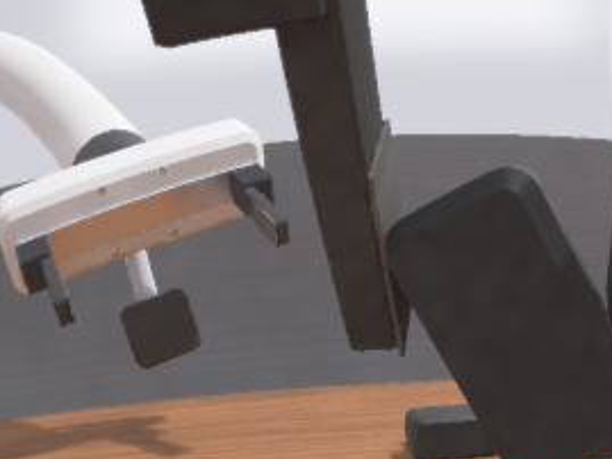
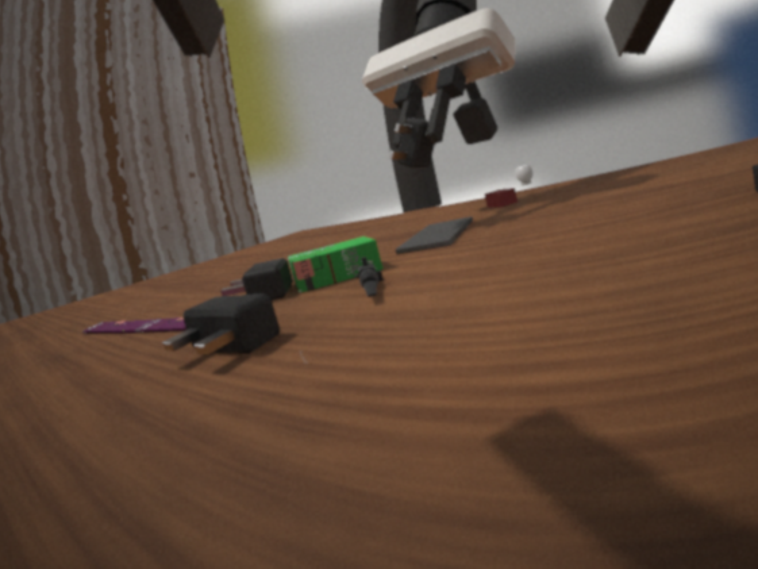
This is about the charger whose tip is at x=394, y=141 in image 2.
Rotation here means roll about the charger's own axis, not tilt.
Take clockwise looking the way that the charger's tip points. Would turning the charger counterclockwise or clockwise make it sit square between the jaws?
Clockwise

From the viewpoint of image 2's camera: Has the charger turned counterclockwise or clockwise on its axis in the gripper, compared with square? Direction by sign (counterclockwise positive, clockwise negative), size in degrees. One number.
-27

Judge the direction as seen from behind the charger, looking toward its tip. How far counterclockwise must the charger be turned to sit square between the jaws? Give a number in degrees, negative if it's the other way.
-27
